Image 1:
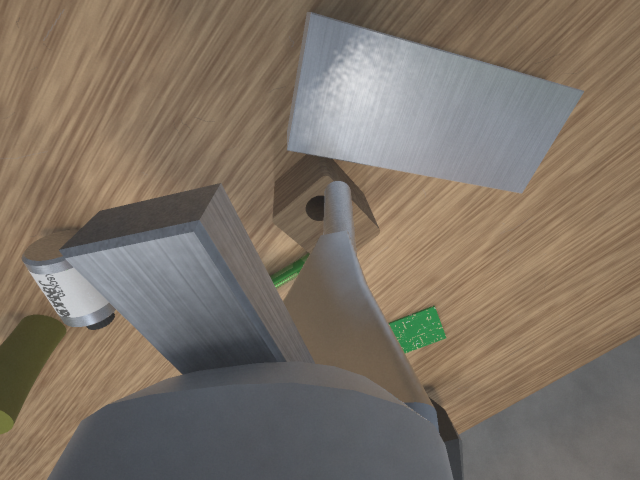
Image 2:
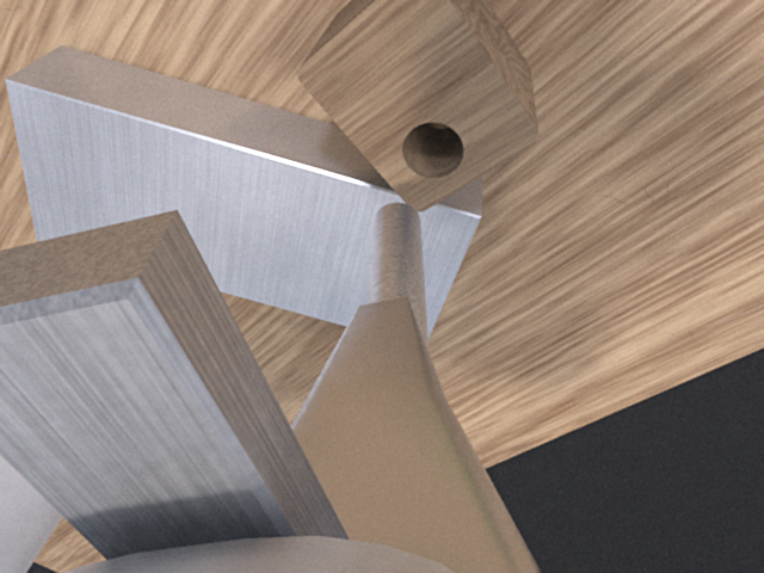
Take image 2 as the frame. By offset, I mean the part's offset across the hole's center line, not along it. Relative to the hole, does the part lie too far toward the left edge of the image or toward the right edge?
It lies too far toward the left edge.

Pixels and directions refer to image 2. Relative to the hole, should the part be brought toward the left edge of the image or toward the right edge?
It should be brought toward the right edge.

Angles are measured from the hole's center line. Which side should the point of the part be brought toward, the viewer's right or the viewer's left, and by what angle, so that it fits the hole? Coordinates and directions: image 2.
The viewer's right, 7°

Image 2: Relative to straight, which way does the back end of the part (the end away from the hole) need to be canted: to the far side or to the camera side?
Far side

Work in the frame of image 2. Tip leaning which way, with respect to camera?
Away from the camera.

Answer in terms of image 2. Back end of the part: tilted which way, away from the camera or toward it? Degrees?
Toward the camera, 4°

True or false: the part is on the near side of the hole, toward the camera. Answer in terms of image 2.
False
